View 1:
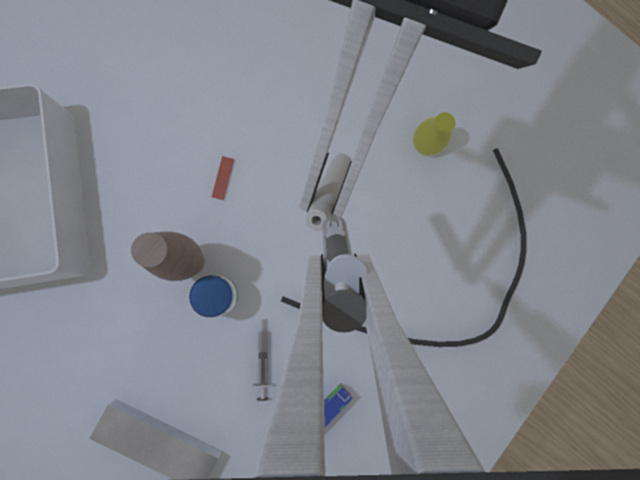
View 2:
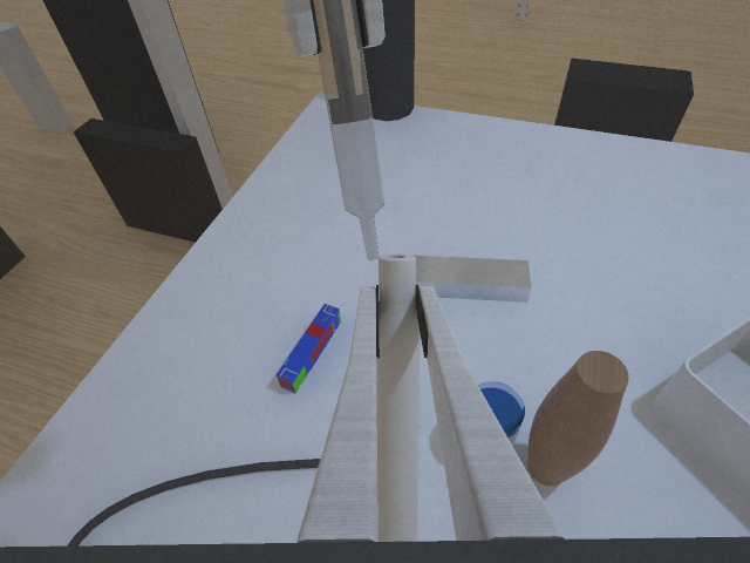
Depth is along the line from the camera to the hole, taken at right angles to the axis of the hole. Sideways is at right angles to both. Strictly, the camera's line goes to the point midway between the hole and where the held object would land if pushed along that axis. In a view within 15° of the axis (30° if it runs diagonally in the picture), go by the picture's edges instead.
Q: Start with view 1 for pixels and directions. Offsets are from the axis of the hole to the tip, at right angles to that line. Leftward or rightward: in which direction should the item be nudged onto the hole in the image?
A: Leftward
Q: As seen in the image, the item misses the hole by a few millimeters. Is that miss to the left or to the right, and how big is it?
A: To the right, 6.9 mm
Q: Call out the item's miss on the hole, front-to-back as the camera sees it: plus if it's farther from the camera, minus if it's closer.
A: -5.5 mm
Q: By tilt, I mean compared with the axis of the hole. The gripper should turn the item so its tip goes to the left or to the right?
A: So the tip goes to the right.
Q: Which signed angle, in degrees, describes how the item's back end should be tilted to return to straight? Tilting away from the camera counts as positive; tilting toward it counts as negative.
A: +9°
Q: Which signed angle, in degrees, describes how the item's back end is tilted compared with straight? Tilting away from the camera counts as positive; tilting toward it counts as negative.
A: -9°
